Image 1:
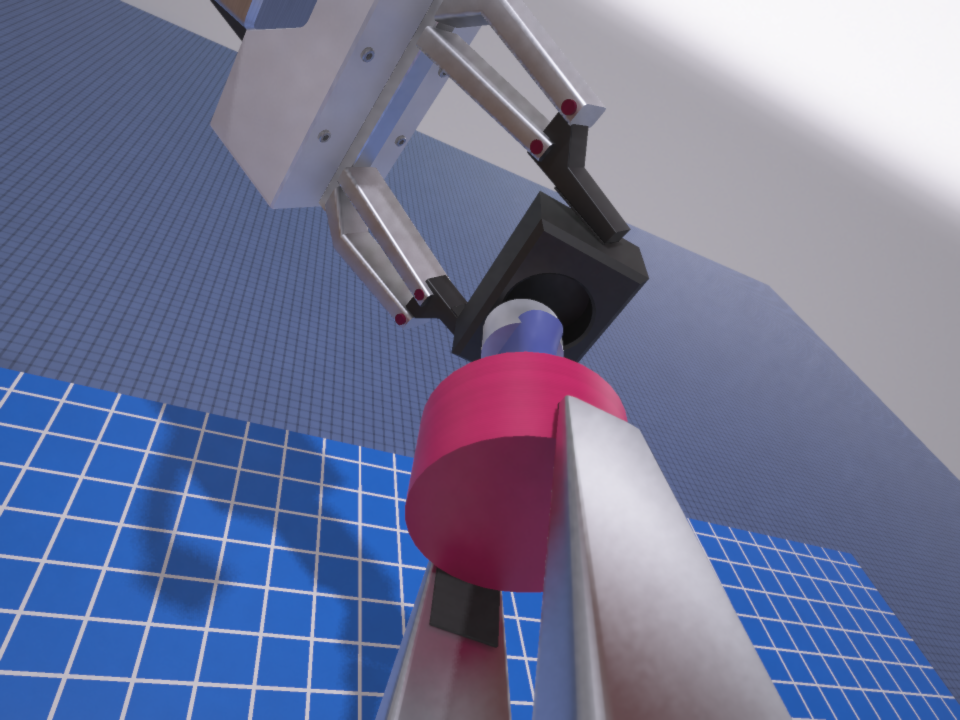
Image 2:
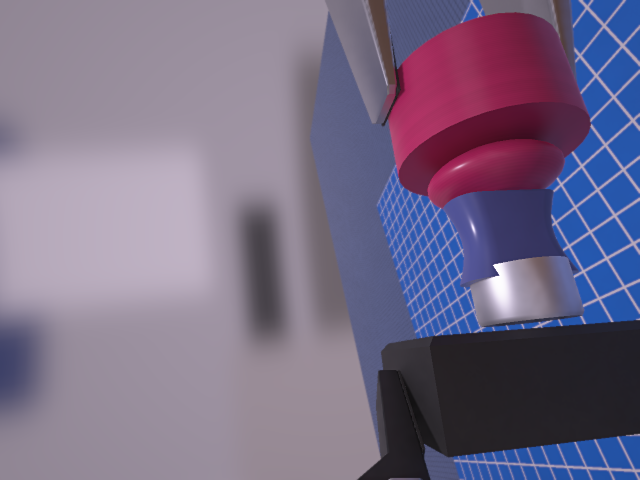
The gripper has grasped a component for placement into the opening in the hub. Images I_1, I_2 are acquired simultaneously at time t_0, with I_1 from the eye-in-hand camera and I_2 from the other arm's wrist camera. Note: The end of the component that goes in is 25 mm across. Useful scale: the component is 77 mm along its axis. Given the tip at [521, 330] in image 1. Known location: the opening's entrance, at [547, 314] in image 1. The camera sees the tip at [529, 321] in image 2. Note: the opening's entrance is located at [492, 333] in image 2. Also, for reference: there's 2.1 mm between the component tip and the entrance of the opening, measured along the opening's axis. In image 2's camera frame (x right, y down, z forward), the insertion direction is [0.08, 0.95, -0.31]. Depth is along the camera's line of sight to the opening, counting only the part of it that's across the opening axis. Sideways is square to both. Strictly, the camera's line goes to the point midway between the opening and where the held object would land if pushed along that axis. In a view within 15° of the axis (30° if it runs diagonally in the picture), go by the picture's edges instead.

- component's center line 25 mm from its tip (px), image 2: [505, 232]
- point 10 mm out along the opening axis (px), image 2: [484, 296]
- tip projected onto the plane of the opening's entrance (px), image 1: [521, 326]
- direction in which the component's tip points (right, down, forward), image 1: [0.05, -0.60, 0.80]
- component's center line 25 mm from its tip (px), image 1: [522, 378]
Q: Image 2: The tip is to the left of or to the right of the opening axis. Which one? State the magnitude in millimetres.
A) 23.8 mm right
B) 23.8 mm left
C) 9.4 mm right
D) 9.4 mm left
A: C
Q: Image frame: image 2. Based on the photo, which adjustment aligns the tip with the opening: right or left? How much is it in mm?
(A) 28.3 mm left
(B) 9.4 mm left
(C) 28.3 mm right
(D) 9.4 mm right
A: B
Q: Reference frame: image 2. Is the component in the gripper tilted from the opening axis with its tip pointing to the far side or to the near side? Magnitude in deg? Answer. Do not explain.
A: 0°
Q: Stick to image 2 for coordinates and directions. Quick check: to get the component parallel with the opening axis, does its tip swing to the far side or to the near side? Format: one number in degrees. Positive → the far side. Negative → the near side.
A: 0
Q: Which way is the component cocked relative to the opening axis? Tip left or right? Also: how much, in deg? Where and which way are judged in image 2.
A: 1° right
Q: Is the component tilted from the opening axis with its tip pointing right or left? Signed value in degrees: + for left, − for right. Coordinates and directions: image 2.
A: -1
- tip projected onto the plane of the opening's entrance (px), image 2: [531, 329]
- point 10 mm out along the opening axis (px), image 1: [548, 332]
